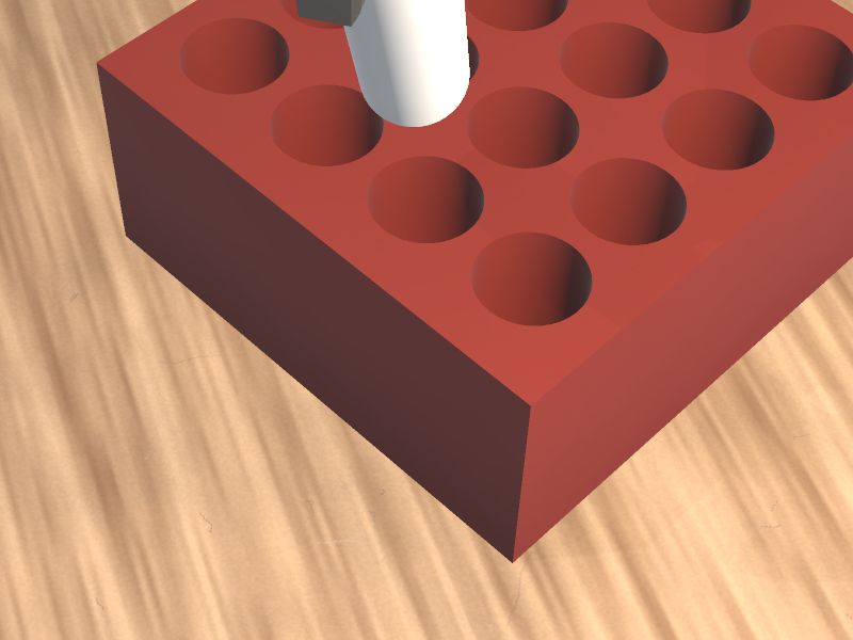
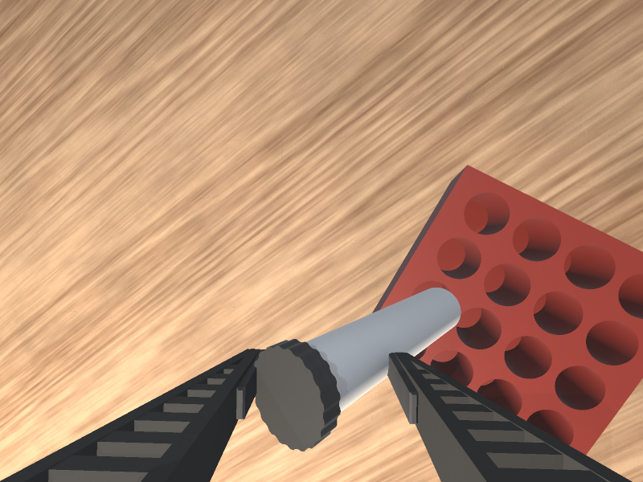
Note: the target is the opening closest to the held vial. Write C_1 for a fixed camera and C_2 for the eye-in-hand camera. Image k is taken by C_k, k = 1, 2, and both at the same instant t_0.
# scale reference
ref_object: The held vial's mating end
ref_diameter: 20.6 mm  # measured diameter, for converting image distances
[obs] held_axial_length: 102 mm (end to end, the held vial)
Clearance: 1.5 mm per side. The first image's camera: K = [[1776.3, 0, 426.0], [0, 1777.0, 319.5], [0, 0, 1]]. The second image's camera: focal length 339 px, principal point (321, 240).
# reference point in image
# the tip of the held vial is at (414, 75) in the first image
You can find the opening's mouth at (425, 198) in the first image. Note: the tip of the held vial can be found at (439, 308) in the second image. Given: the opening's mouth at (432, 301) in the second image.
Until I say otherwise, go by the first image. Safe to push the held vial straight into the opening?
No. Tilt the held vial's back end 3° right and 27° away from the camera, pivoting on its leading end. Shift the held vial 2.8 mm right. Then push it straight in.
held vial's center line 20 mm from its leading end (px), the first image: (408, 38)
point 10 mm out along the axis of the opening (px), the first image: (426, 164)
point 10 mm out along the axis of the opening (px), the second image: (433, 304)
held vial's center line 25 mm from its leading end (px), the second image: (417, 321)
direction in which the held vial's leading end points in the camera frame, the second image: [0.64, -0.06, 0.76]
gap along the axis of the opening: 33.1 mm
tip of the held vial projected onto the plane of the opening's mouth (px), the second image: (432, 296)
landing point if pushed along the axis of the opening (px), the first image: (411, 195)
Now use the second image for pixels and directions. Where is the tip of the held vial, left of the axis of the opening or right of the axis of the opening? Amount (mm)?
0.2 mm right
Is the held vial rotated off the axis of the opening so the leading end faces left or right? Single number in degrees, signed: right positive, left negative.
27
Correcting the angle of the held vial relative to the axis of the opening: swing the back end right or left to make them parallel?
right
